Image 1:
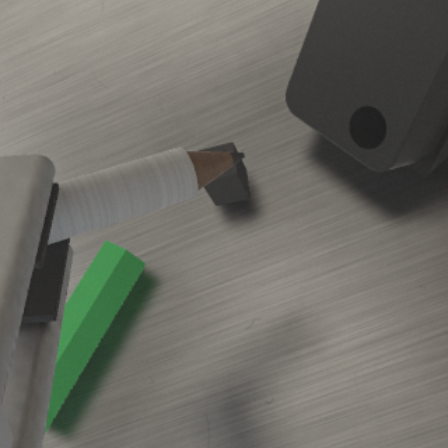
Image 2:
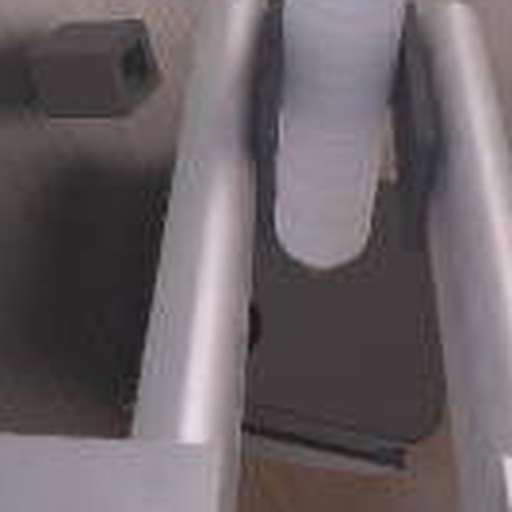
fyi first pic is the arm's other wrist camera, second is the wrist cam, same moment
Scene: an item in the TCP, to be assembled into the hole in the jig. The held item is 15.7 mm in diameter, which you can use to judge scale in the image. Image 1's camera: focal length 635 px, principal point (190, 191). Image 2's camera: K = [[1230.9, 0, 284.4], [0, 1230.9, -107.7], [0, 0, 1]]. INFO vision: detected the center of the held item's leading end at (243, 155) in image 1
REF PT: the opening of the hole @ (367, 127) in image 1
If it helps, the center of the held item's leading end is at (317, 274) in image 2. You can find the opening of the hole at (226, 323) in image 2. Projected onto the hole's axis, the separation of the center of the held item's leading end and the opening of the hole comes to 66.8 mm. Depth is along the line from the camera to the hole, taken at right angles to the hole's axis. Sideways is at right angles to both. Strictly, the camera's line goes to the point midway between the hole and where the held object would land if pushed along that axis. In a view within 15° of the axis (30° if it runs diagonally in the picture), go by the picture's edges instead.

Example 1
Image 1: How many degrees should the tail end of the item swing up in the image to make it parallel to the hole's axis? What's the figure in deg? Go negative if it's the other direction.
5
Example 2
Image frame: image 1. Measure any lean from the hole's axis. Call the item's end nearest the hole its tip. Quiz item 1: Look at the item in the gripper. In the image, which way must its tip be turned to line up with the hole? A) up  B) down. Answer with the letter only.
B
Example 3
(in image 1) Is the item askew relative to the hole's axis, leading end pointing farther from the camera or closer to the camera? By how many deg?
closer, 21°
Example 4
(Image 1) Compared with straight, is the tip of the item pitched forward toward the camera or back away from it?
The tip is pitched forward toward the camera.
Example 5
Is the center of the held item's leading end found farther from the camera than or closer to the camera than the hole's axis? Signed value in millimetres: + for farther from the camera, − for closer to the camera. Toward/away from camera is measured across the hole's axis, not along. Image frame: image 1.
-0.7
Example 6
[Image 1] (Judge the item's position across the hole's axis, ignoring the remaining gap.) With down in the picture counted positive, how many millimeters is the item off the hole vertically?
0.9 mm
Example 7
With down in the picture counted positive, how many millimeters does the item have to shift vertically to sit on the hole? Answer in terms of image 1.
-0.9 mm
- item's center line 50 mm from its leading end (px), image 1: (88, 202)
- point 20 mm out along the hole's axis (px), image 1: (334, 134)
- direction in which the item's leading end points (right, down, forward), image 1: [0.91, -0.29, 0.31]
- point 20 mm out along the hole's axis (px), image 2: (250, 309)
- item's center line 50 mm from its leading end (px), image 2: (332, 122)
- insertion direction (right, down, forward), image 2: [-0.29, 0.44, 0.85]
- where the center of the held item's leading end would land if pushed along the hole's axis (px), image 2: (224, 327)
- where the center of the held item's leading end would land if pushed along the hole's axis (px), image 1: (369, 129)
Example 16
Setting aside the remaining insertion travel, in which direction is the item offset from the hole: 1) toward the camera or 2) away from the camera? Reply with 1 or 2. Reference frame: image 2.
1
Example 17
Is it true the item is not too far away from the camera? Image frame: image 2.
Yes
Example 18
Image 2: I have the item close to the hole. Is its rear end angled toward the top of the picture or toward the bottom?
Top
